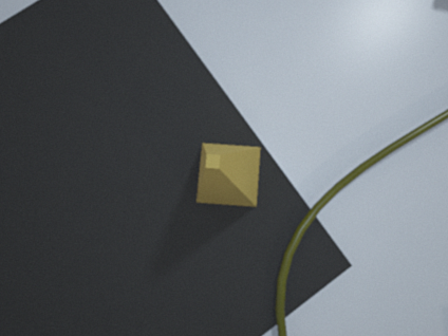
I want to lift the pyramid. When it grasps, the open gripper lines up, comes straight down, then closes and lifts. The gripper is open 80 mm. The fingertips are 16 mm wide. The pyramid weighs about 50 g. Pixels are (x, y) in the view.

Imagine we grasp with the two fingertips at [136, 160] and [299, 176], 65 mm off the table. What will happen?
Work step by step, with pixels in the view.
Way in: clear.
The fingers overlap it by 20 mm from their tips.
Width at the pads: 14 mm
Once gripped, the pads press on it about 10° from head-on.
Weight: about 50 g
Center of mass: [225, 171], 0 mm horizontally from the middle of where it's gripped
The pads can hold that.
Answer: It's held firmly, and lifts cleanly.
